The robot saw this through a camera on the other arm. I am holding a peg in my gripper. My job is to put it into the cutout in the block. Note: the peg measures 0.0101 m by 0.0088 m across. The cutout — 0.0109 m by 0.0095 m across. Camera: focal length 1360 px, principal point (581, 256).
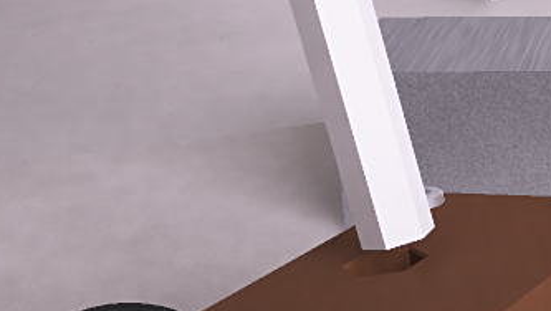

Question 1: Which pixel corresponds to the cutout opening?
(385, 261)

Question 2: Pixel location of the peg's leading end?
(398, 238)

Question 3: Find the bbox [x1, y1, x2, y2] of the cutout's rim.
[346, 247, 423, 275]

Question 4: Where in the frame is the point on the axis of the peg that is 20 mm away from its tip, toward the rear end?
(357, 92)

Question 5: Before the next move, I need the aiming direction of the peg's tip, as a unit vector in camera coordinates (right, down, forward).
[0.23, 0.94, 0.26]

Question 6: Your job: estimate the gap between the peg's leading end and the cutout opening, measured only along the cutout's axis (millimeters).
3.2

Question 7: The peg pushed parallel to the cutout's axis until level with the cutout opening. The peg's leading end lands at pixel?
(402, 260)

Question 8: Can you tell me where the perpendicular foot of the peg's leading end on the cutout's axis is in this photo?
(381, 238)

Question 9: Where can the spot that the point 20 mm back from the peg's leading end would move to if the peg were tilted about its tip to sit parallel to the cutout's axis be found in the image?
(372, 91)

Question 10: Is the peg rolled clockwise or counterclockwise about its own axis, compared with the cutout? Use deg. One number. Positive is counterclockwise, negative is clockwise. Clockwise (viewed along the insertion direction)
17

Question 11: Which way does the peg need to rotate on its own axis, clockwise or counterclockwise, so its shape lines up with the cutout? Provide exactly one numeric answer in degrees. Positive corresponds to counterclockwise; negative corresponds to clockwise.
-17

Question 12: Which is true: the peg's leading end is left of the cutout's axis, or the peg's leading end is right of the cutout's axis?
right

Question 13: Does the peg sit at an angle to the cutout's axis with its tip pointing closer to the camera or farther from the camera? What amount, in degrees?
5° closer

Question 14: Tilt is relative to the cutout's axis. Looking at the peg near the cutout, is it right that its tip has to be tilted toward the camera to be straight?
No

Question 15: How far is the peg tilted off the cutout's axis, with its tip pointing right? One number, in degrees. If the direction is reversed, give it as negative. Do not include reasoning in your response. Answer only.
6
